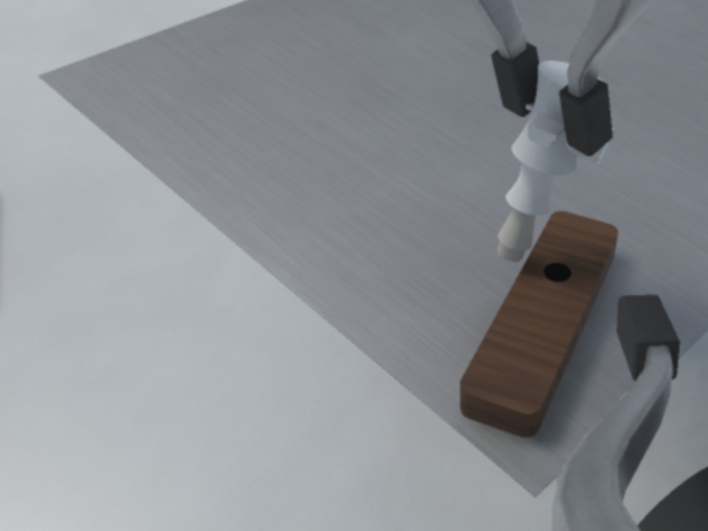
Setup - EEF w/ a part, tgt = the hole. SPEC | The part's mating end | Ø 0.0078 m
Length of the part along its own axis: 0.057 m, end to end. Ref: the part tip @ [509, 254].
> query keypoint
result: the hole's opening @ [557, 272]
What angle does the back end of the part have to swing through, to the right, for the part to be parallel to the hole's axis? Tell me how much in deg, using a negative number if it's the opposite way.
-13.3
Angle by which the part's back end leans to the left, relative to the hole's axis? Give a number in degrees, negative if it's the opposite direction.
-13.3
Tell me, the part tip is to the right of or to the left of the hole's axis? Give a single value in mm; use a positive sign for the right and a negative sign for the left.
-14.3
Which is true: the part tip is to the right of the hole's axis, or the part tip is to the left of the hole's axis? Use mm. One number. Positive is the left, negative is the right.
14.3
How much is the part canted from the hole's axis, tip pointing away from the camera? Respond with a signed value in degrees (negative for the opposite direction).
-11.5
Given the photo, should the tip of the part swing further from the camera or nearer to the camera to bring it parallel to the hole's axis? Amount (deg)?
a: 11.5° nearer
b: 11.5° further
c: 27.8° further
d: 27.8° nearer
b
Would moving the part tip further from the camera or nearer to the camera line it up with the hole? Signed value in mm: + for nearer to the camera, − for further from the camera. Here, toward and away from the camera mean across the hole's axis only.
2.5
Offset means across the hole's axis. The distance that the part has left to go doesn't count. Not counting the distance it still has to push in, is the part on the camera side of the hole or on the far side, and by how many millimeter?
On the far side, 2.5 mm.
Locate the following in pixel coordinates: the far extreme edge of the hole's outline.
[558, 262]
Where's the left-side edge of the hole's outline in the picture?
[543, 271]
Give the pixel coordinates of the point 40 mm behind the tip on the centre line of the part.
[552, 134]
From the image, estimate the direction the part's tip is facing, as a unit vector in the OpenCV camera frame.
[-0.29, 0.80, 0.52]
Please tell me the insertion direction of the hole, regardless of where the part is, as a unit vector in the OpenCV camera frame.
[-0.06, 0.72, 0.69]
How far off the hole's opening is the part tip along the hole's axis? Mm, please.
3.3 mm
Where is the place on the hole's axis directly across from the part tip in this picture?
[558, 264]
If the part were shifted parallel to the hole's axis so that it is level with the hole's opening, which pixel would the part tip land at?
[509, 262]
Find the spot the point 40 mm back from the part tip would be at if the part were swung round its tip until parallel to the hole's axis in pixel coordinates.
[516, 143]
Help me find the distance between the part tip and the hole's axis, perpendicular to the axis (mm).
14.5 mm
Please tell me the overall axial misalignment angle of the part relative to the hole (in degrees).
17.5°
